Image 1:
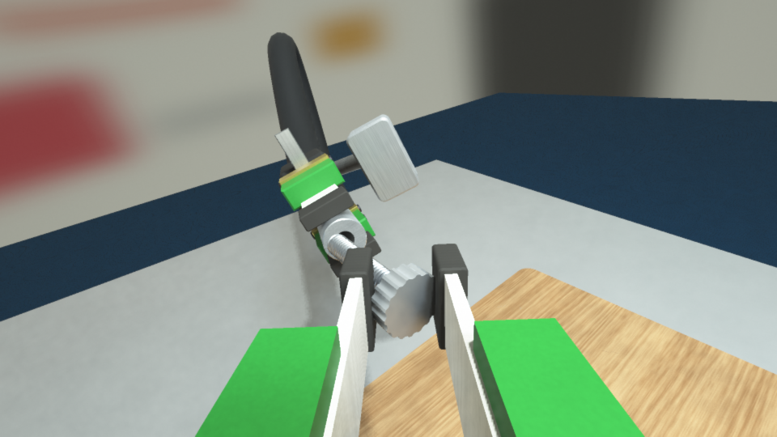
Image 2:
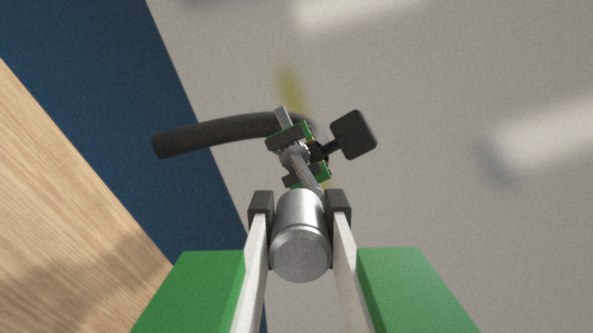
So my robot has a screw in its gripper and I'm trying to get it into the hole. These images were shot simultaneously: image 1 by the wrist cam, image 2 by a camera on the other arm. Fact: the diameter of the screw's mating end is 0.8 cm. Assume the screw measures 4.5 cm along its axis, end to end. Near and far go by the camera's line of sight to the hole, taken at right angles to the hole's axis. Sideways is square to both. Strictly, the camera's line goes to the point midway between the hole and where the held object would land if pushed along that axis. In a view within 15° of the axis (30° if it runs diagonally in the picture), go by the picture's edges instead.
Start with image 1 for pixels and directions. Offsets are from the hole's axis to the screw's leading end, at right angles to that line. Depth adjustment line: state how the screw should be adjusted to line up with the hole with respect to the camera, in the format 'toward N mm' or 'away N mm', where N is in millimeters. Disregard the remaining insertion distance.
away 8 mm
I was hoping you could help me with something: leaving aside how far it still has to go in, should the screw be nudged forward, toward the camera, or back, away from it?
back
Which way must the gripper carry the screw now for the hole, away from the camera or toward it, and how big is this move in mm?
Away from the camera, 8 mm.
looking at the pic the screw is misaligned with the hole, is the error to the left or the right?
to the left
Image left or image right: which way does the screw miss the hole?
Image left
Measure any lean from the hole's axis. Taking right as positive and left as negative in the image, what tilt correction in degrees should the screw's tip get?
15°
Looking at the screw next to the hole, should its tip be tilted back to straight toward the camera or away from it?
Its tip should be tilted back away from the camera.
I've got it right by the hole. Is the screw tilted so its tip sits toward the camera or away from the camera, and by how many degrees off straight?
Tip toward the camera, 14°
